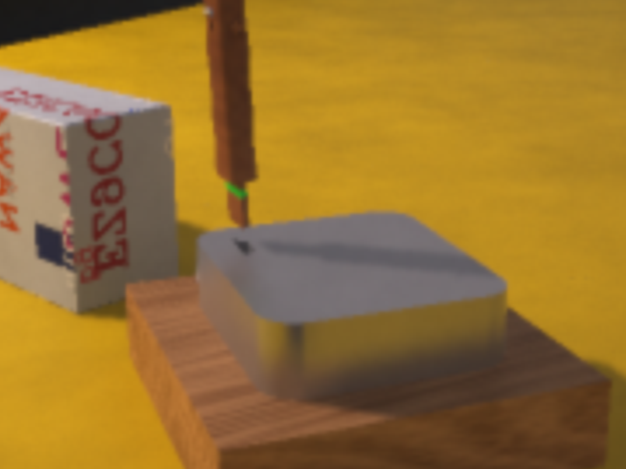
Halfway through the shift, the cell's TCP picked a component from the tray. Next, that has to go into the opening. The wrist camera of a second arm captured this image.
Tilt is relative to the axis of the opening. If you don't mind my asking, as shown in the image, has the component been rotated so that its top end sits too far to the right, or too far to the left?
Its top end sits 3° too far to the left.
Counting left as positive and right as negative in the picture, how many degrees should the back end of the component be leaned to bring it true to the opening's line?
-3°
